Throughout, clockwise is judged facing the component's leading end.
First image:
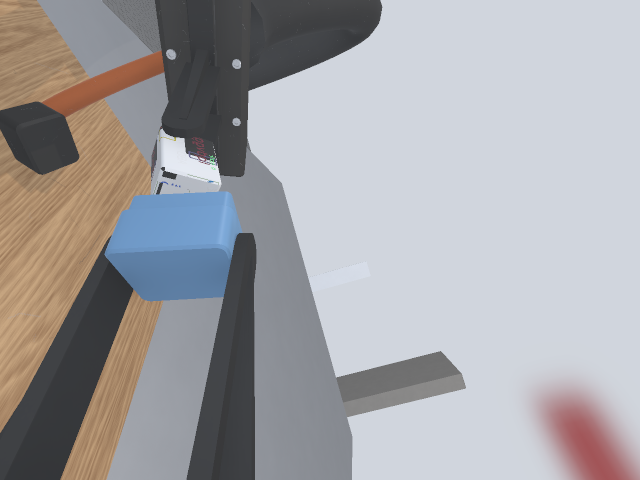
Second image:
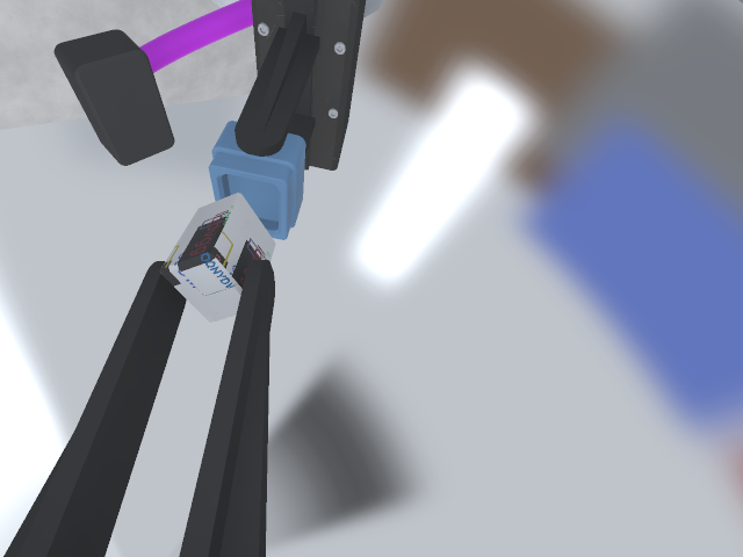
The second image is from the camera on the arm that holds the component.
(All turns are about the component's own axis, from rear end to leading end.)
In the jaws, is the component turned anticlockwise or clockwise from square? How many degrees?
Clockwise, 21°

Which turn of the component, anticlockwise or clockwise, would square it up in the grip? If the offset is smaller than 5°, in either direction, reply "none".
Anticlockwise

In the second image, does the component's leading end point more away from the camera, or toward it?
Away
